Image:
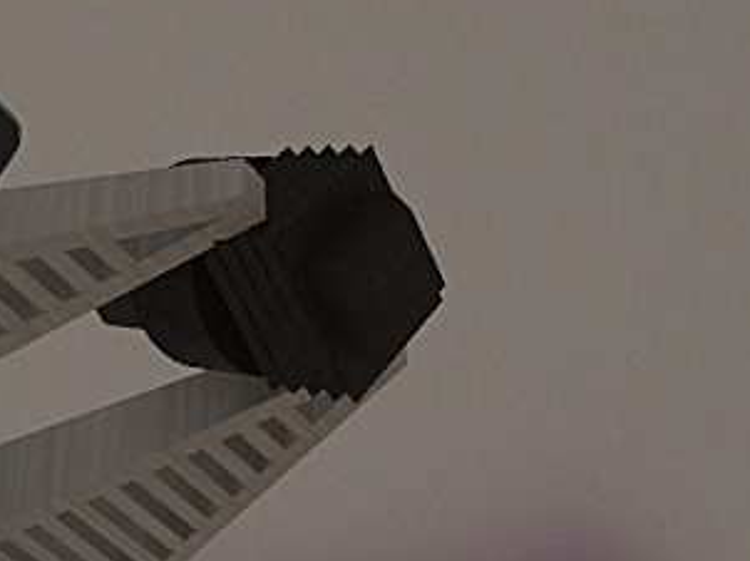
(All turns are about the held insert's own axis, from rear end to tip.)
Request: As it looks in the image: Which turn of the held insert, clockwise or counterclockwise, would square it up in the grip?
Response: Counterclockwise

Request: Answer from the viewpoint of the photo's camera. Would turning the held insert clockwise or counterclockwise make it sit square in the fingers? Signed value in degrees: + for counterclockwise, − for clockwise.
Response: 19

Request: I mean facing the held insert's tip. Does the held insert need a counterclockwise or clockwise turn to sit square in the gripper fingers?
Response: Counterclockwise

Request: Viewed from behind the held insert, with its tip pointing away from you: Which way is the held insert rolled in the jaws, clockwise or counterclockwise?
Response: Counterclockwise

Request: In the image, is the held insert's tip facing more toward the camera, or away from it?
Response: Toward
